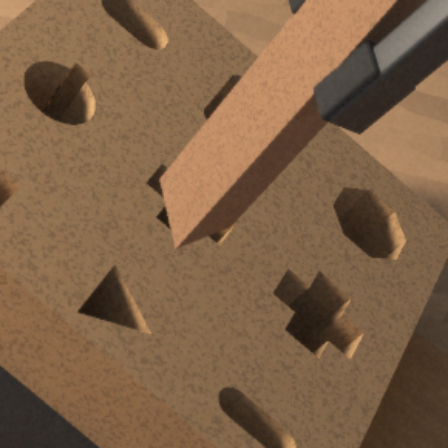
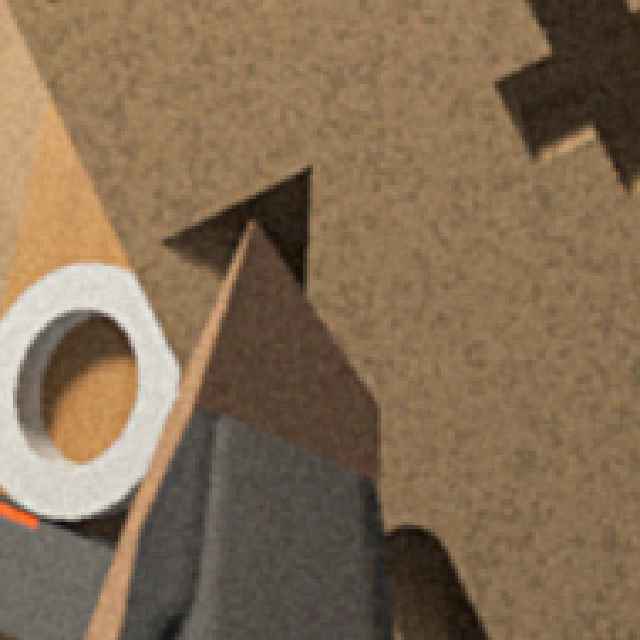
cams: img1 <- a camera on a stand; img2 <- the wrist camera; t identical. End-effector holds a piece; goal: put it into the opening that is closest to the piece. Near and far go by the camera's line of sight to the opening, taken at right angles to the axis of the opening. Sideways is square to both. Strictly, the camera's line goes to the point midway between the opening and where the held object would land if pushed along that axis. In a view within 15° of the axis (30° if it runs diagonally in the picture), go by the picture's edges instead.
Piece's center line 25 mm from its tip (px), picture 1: (235, 165)
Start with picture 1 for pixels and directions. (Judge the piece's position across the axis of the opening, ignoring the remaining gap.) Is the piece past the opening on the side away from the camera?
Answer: Yes
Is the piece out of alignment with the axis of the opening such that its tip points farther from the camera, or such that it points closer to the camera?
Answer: Closer
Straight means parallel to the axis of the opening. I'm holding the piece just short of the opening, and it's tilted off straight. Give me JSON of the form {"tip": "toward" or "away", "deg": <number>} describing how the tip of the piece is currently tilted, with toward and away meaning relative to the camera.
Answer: {"tip": "toward", "deg": 3}
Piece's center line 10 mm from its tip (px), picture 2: (257, 384)
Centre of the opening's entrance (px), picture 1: (114, 303)
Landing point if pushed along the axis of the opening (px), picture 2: (300, 225)
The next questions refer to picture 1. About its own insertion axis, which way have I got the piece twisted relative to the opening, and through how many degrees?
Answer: Counterclockwise, through 39 degrees.
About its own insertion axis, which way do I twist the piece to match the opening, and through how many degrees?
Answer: Clockwise, through 39 degrees.
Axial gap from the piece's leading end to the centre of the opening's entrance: 39 mm
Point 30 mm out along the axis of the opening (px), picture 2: (224, 343)
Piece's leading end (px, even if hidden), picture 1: (187, 219)
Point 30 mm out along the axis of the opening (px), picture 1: (162, 251)
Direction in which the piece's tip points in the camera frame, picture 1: [-0.46, 0.50, 0.73]
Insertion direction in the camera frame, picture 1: [-0.45, 0.46, 0.76]
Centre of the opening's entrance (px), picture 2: (258, 250)
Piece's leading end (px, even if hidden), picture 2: (266, 345)
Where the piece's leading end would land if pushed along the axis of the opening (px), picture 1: (124, 288)
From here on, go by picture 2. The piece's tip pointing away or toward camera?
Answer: away
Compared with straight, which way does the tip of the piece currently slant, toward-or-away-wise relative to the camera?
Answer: Away from the camera
